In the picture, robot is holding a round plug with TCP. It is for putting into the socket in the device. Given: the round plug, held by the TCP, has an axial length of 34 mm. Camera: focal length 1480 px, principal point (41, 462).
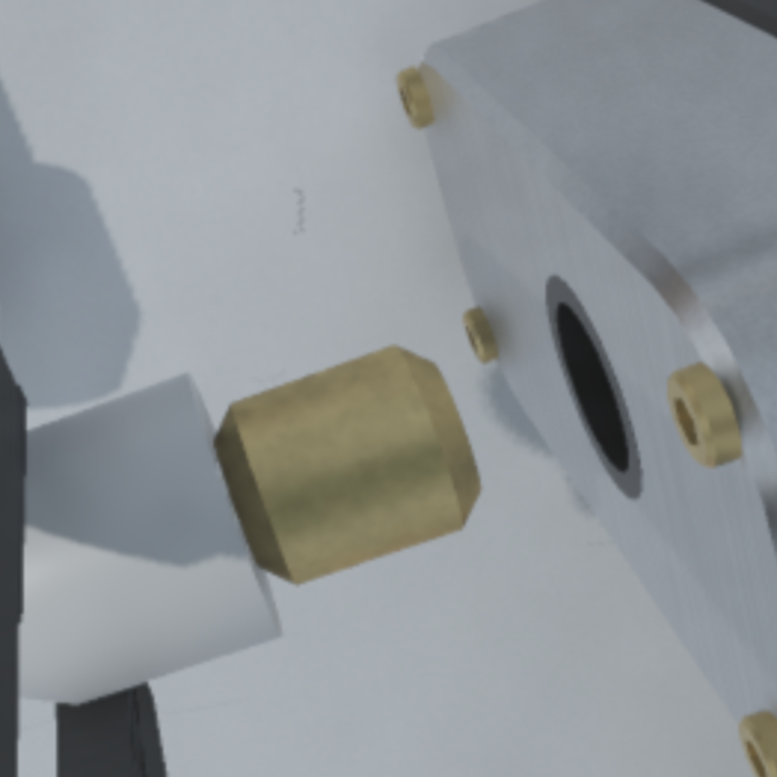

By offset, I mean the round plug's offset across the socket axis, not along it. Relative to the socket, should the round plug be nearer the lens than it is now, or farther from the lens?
Farther
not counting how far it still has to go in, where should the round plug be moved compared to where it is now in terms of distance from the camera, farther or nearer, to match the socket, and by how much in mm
farther, 12.1 mm
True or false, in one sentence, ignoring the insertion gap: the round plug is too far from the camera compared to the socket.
False, it is not too far from the camera.
